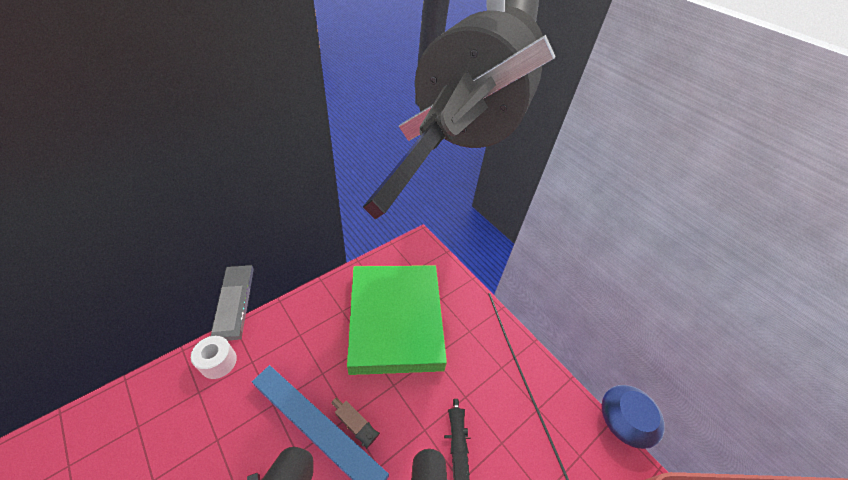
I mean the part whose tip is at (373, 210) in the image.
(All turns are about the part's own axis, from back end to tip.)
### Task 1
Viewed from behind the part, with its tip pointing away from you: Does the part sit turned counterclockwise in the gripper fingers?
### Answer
No
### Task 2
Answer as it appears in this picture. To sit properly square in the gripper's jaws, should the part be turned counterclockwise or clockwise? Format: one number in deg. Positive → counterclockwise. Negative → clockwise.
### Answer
-9
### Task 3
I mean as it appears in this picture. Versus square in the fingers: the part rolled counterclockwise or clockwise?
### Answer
Counterclockwise
